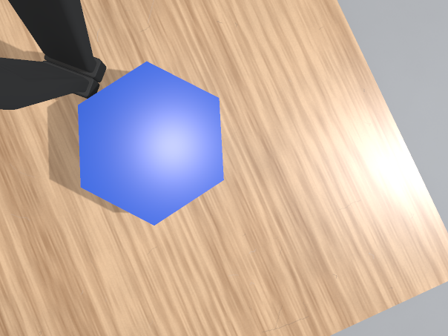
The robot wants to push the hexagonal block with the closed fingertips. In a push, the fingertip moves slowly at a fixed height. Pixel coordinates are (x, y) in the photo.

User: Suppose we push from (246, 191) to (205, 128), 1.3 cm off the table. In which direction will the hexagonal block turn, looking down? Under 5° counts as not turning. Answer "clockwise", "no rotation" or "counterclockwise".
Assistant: counterclockwise
